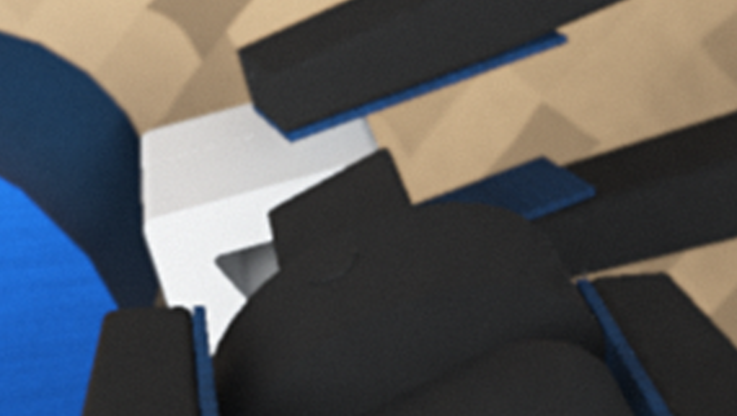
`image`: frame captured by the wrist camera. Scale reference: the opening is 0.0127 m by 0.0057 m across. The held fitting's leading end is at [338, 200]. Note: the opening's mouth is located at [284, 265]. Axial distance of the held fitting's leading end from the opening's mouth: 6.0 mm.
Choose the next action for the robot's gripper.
Turn the held fitting 14 degrees clockwise, as seen from its tail end. Shift the held fitting 6 mm left and 7 mm away from the camera. Then guide it straight in.
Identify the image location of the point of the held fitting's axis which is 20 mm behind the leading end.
[369, 295]
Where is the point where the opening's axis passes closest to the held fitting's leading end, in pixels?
[290, 291]
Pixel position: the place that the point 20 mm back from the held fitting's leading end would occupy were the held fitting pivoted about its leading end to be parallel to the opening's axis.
[369, 295]
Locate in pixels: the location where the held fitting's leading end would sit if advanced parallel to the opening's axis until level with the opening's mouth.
[331, 176]
